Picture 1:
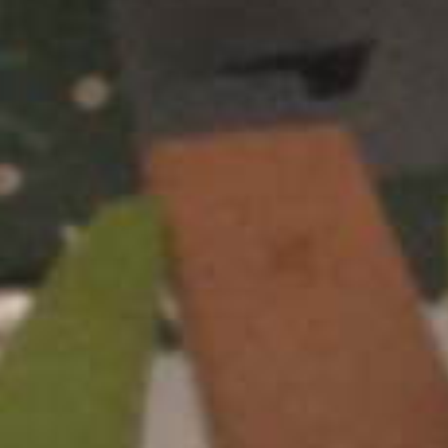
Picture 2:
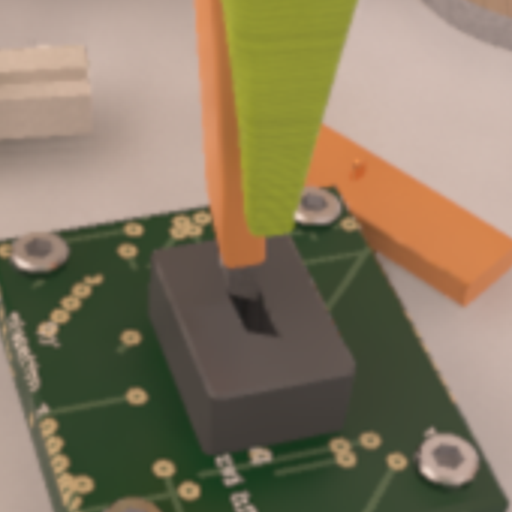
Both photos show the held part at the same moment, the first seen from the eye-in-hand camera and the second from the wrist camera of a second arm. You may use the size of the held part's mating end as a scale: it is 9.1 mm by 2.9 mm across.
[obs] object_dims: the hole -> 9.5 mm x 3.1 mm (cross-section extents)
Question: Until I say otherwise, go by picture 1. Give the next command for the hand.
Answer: Tilt the held part's back end 5.0 degrees to the left and 7.6 degrees nearer to the camera, pivoting on its tip. Roll it 8.2 degrees anticlockwise, as seen from its back end. Move the held part 5 mm to the right. Then push it straight in.
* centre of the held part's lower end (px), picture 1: [225, 96]
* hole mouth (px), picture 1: [303, 78]
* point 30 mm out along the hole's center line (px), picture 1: [364, 325]
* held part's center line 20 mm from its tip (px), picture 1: [288, 285]
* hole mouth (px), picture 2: [251, 307]
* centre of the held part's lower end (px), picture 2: [236, 271]
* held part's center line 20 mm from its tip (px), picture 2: [231, 140]
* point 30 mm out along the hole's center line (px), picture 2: [276, 75]
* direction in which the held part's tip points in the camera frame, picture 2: [0.13, 0.59, 0.80]
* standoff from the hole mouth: 1 mm
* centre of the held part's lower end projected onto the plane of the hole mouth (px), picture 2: [236, 275]
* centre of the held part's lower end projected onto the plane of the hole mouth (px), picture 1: [225, 92]
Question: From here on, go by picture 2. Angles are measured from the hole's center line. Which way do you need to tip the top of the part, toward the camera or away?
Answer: away
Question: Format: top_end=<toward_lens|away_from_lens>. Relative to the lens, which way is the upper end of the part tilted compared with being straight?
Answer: top_end=toward_lens
